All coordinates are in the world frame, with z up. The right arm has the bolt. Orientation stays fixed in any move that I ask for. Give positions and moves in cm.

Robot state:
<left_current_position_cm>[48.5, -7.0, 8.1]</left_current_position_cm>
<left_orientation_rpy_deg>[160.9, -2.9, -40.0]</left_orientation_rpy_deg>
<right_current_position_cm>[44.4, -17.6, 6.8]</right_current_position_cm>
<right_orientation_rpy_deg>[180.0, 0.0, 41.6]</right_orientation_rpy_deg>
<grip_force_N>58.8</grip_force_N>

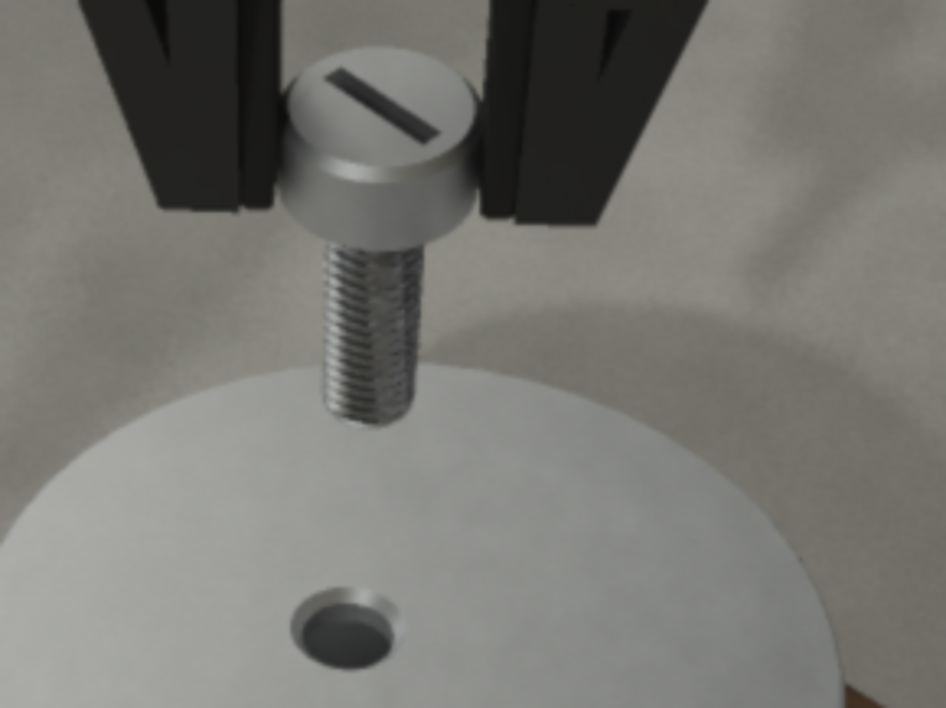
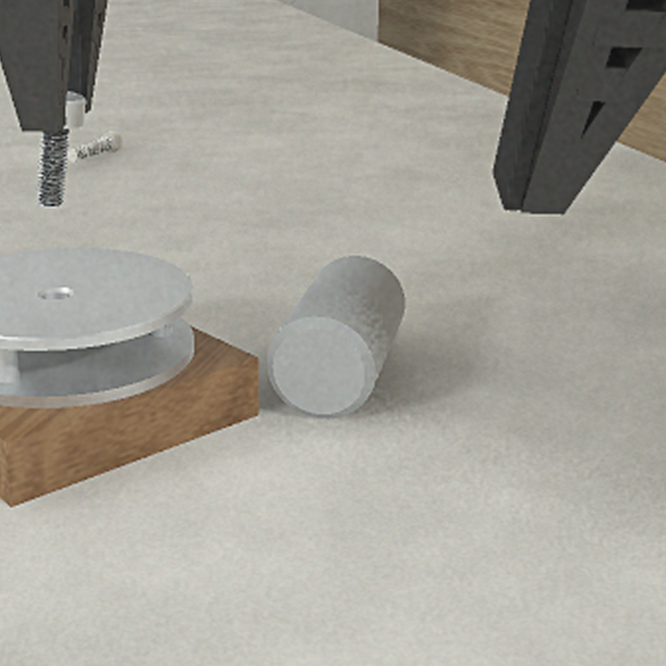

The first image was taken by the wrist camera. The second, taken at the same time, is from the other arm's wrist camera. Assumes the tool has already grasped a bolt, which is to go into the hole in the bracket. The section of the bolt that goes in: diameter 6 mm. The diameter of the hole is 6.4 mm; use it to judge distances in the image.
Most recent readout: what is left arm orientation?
[160.9, -2.9, -40.0]
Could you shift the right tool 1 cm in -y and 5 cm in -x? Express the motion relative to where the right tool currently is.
[-5.0, -1.0, 0.0]
